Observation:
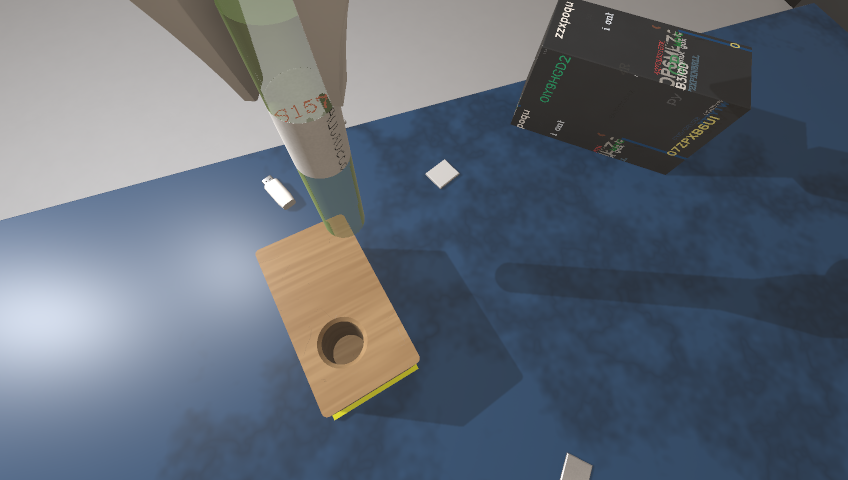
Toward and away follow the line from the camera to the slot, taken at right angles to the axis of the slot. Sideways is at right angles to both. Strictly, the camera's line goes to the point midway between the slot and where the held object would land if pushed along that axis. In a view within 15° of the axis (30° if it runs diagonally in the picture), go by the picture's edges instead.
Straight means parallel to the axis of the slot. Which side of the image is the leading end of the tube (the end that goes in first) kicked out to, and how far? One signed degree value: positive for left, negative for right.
-3°

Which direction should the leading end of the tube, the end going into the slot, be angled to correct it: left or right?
left

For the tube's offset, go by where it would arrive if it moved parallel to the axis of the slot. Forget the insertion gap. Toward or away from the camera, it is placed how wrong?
Too far away from the camera

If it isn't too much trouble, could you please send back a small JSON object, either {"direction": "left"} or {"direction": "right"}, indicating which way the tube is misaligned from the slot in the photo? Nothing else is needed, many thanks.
{"direction": "right"}

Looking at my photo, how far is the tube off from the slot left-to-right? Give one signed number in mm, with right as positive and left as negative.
+20 mm

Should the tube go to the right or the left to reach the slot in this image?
The left
